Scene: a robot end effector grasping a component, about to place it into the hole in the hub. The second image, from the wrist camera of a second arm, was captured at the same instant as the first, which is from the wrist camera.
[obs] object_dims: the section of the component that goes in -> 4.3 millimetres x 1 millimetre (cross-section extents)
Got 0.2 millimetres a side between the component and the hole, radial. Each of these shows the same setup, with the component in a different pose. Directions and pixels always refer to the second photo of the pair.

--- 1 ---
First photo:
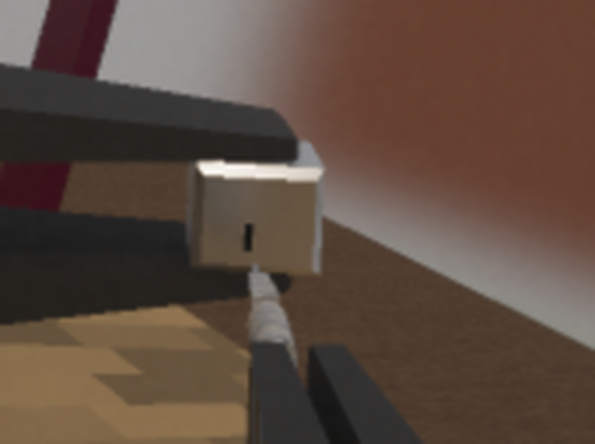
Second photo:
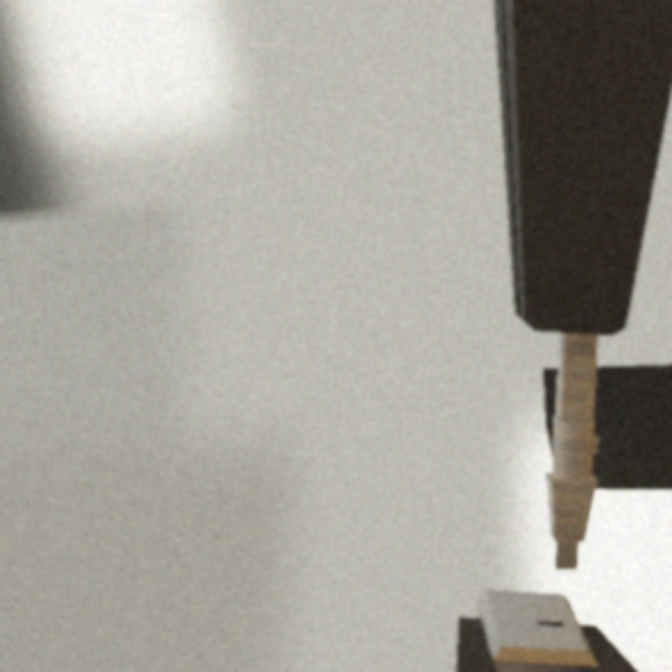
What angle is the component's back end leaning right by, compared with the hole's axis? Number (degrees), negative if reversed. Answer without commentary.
0
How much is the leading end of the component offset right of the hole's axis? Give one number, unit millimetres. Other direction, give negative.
2.2

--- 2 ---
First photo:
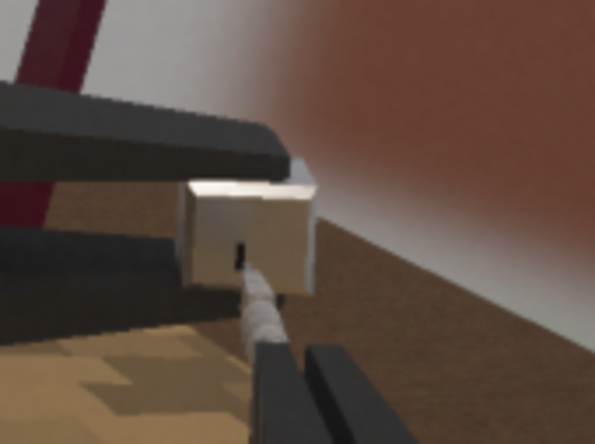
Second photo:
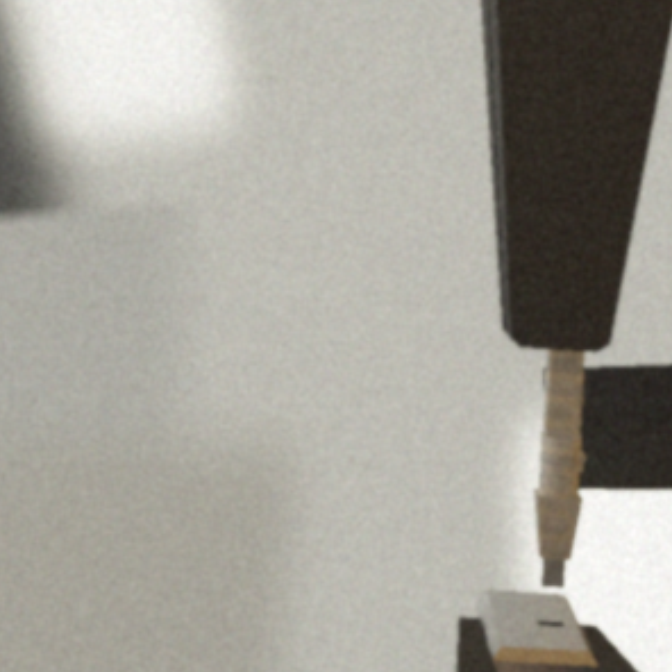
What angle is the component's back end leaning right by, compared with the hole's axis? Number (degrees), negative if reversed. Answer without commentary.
0
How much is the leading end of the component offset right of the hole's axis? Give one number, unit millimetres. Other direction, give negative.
0.0

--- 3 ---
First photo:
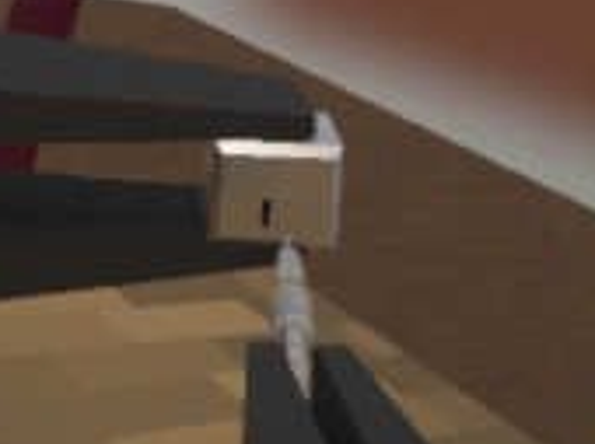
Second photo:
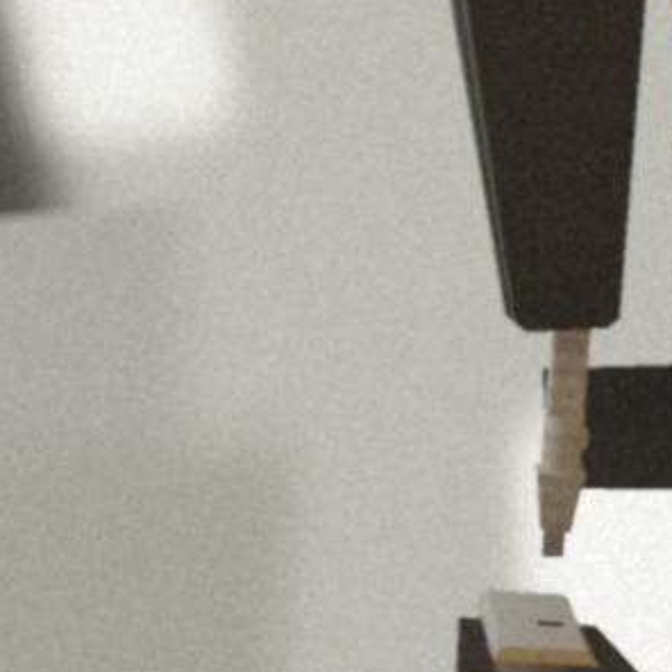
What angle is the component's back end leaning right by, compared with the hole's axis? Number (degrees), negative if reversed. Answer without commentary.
2
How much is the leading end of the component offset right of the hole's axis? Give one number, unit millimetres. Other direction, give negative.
-0.3

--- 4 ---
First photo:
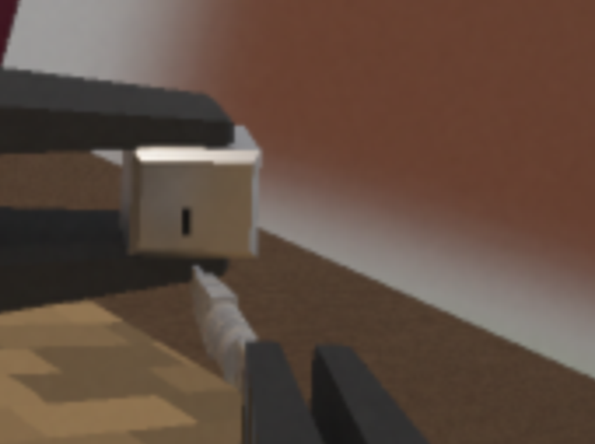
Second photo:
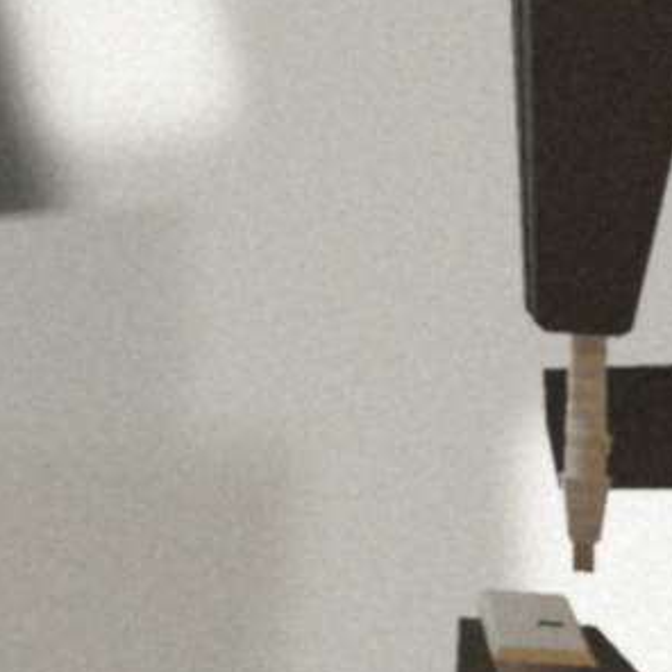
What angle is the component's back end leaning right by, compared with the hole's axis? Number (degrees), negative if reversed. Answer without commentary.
-2
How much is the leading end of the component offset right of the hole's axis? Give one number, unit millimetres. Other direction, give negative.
5.3
